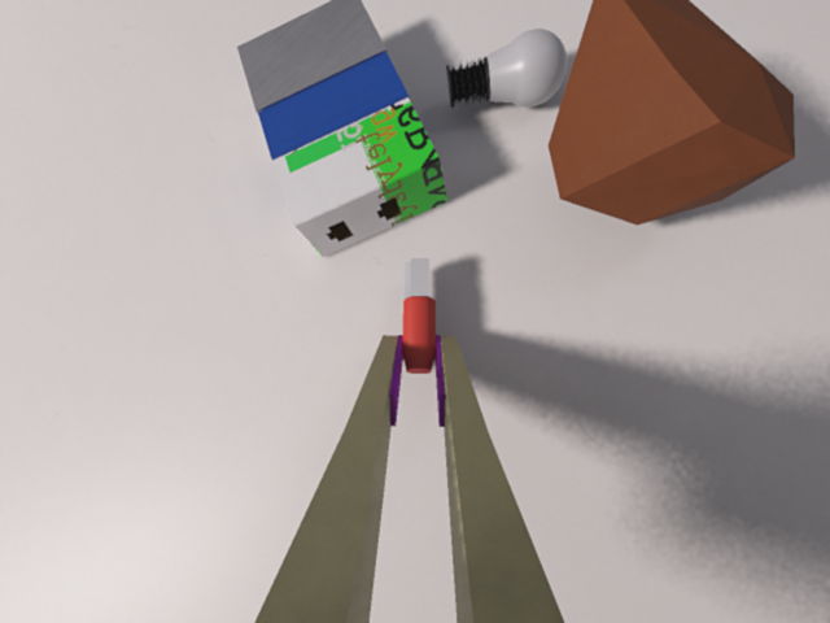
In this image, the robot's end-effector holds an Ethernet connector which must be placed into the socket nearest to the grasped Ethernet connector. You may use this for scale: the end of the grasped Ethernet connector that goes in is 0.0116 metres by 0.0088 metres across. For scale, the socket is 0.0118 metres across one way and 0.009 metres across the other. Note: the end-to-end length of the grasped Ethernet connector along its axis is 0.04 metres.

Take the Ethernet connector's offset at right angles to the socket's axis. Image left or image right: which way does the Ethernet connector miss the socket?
Image right
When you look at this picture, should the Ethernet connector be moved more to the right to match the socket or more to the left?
left
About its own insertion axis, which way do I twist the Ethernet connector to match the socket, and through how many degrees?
Counterclockwise, through 10 degrees.
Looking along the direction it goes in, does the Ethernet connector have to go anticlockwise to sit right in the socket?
Yes
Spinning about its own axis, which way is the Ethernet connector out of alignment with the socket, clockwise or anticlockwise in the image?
It's out clockwise.
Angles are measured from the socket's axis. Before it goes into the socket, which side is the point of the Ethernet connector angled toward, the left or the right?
It's angled toward the right.
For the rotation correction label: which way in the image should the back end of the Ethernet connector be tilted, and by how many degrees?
Right, 22°
